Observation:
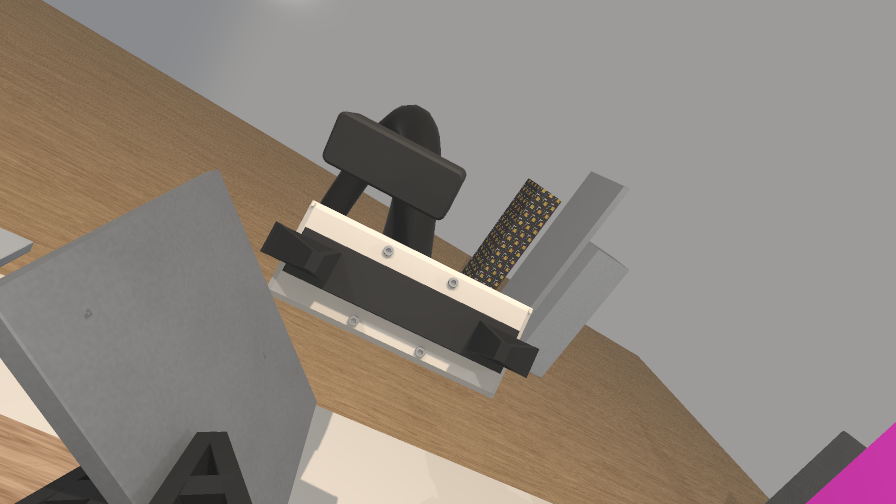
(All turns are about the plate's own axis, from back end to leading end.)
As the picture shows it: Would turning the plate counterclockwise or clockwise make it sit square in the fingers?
Clockwise
